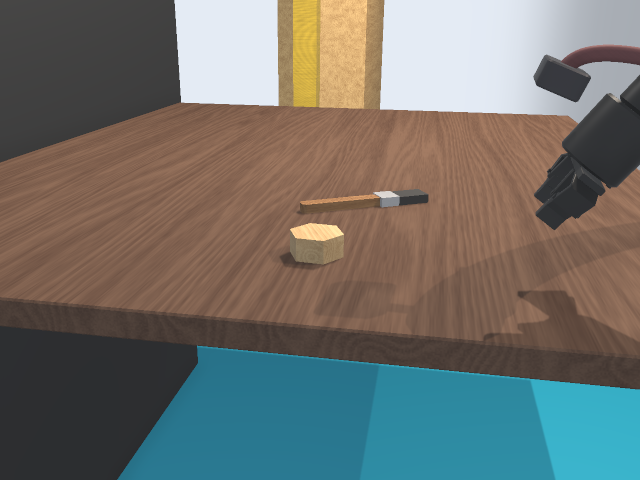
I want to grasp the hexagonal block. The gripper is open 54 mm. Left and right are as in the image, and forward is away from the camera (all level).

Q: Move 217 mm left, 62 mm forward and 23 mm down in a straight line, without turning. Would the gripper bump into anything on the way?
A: No.
